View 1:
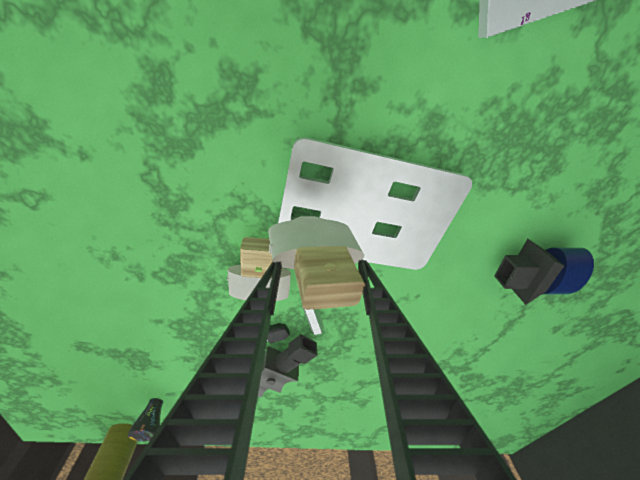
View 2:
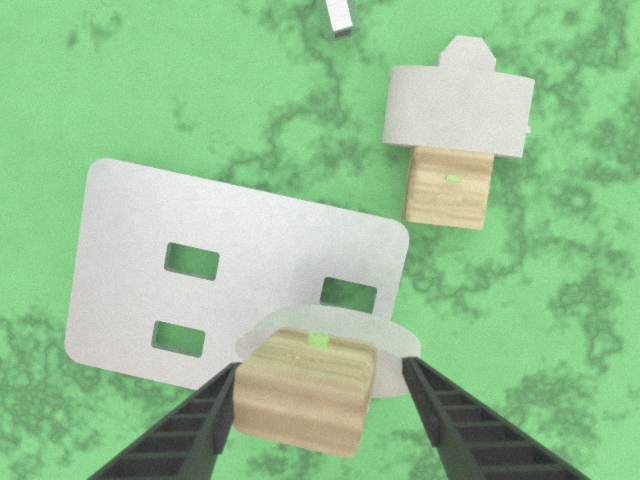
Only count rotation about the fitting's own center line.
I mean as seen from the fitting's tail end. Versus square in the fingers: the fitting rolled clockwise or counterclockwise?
Clockwise
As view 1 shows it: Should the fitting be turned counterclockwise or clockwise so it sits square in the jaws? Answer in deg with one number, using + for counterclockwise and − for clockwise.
+8
